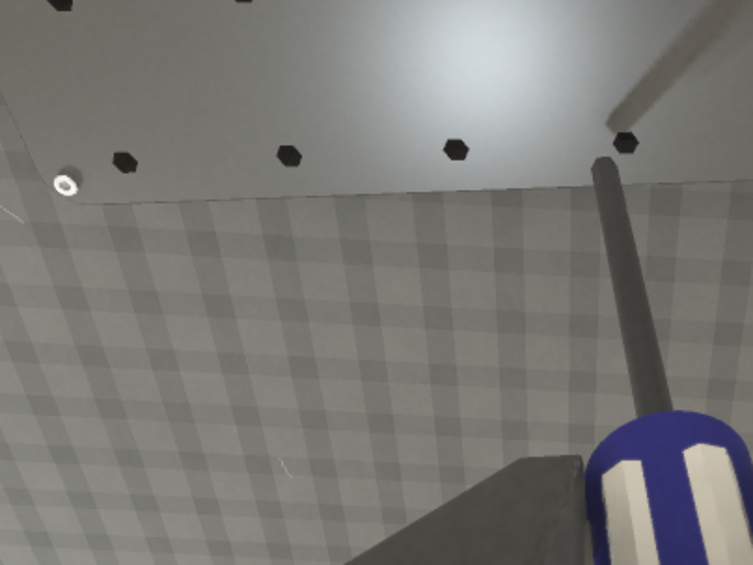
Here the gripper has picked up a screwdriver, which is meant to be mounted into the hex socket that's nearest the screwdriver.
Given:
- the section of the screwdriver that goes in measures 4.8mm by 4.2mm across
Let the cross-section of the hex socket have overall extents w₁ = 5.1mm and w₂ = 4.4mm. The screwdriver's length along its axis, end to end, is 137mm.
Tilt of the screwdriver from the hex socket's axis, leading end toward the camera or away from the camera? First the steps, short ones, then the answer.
If it were straight, the screwdriver would be seen about 28° from end-on
It's seen about 26° from end-on
Its back end leans 28 - 26 = 2° toward the camera, so its leading end points away from the camera
Final answer: away
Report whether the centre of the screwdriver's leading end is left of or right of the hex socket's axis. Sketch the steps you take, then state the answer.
Leading end at (604, 166), hex socket at (625, 143)
Gap along the axis ≈ 9.6 mm
Pushed straight in, it lands at (606, 142)
Its miss has a component of 19.1 px left
Scale that way ≈ 5.33 px/mm
Offset = 19.1 / 5.33 = 3.6 mm
Final answer: left
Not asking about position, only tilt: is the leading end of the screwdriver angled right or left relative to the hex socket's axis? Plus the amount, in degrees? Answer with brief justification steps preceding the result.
Leading end at (604, 166)
50 mm back along its center line: (635, 319)
If it were straight, that would be at (586, 331)
The difference has a component of 47.4 px right
At about 6.95 px/mm, that's 47.4 / 6.95 = 6.8 mm
Its back end leans asin(6.8 / 50) = 8° that way, so its leading end points left
Final answer: 8° left
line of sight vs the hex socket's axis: 27°
